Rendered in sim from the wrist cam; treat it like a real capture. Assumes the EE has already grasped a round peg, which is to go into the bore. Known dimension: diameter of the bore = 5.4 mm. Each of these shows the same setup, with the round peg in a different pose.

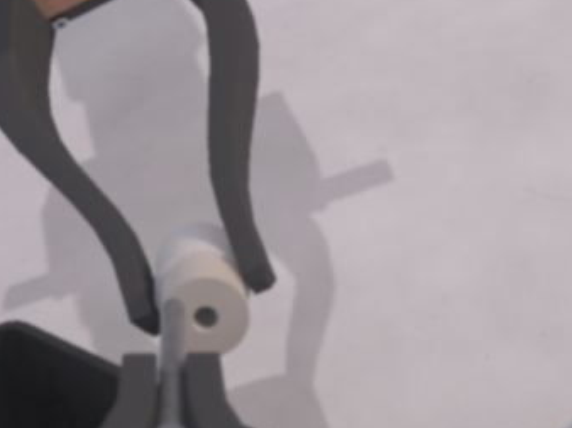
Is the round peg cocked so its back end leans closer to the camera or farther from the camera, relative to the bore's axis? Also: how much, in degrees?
closer, 2°
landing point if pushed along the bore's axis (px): (173, 294)
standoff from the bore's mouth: 7.7 mm

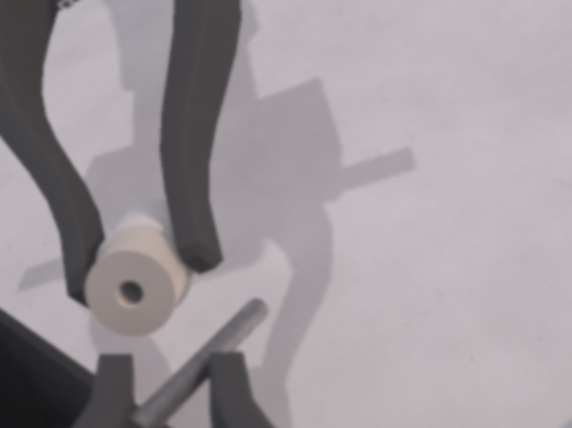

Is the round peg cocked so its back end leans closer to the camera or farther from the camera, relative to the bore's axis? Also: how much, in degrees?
farther, 8°
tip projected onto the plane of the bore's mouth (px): (258, 307)
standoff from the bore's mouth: 0.9 mm

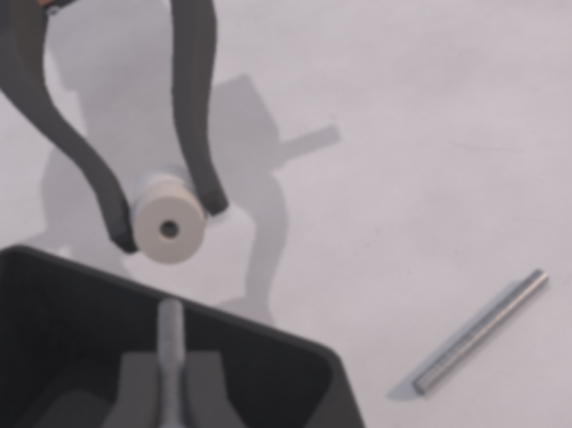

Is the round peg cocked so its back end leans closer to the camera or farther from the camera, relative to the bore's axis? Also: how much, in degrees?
0°
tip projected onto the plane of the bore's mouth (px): (169, 230)
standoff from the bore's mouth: 55.5 mm

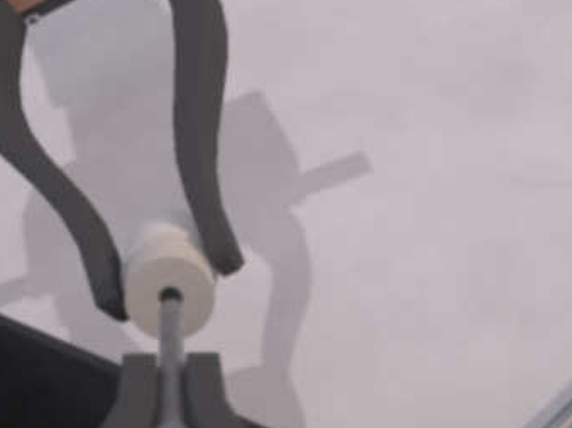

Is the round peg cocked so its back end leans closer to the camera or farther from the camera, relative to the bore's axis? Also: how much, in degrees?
0°
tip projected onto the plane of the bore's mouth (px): (170, 299)
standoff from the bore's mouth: 6.3 mm

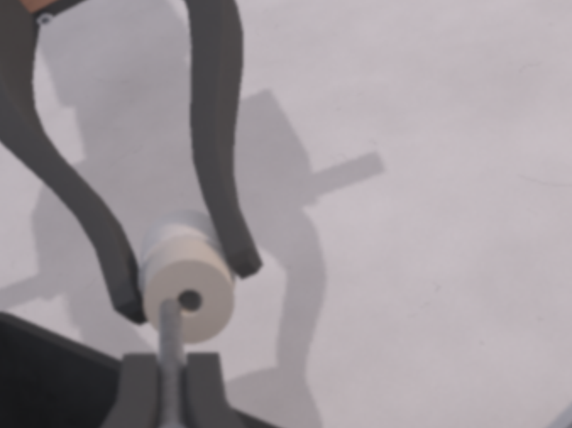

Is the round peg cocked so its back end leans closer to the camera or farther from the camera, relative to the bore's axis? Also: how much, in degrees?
0°
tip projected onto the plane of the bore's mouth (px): (170, 300)
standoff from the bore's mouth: 5.1 mm

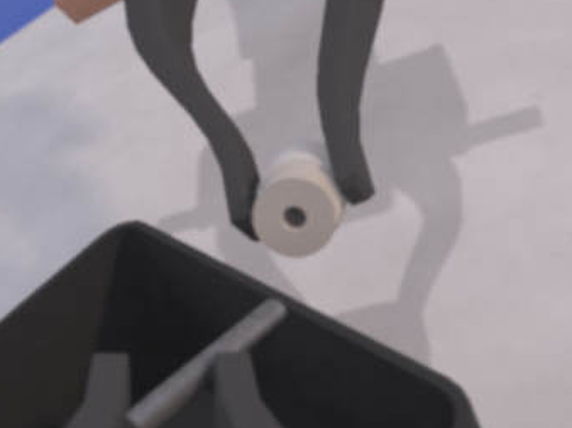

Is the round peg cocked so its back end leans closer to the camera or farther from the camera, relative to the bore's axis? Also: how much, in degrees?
farther, 7°
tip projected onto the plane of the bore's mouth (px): (293, 259)
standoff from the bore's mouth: 30.3 mm

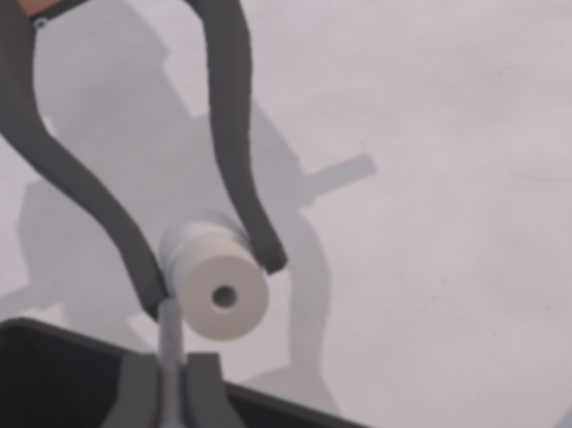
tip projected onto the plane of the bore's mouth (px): (169, 303)
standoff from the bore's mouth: 3.1 mm
